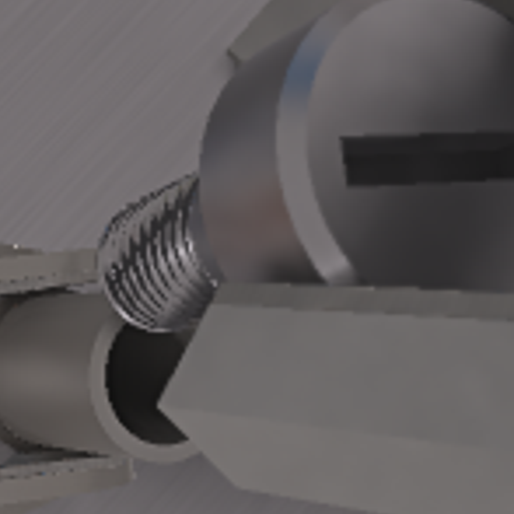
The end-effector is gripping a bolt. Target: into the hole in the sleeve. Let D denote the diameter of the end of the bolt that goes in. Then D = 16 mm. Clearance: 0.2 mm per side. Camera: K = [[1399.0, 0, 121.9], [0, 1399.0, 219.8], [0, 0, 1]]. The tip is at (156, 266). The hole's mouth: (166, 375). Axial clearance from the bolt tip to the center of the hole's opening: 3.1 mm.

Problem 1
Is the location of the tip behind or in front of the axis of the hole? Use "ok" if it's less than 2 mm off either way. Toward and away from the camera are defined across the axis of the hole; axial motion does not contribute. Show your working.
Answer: Tip at (156, 266), hole at (166, 375)
Gap along the axis ≈ 3.1 mm
Pushed straight in, it lands at (143, 267)
Its miss has a component of 20.5 px toward the viewer
Scale that way ≈ 7.36 px/mm
Offset = 20.5 / 7.36 = 2.8 mm
Answer: in front
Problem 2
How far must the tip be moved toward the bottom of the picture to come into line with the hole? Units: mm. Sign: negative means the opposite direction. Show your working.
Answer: Tip at (156, 266), hole at (166, 375)
Gap along the axis ≈ 3.1 mm
Pushed straight in, it lands at (143, 267)
Its miss has a component of 108.4 px toward the top of the picture
Scale that way ≈ 8.56 px/mm
Offset = 108.4 / 8.56 = 12.7 mm
Answer: +12.7
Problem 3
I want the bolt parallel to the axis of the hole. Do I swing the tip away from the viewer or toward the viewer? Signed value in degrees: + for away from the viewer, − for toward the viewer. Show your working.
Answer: If it were straight, the bolt would be seen about 31° from end-on
It's seen about 26° from end-on
Its tail end leans 31 - 26 = 5° toward the viewer, so its tip points away from the viewer
Answer: -5
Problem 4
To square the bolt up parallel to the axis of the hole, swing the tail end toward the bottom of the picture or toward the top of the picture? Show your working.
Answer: Tip at (156, 266)
50 mm back along its center line: (407, 174)
If it were straight, that would be at (459, 240)
The difference has a component of 64.5 px toward the top of the picture
At about 11.95 px/mm, that's 64.5 / 11.95 = 5.4 mm
Its tail end leans asin(5.4 / 50) = 6° that way, so its tip points toward the bottom of the picture
Answer: down
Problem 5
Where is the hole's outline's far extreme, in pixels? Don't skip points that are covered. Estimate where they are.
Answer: (224, 372)
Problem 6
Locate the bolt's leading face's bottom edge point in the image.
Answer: (160, 328)
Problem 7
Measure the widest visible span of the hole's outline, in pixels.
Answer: 140
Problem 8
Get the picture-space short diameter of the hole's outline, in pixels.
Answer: 119
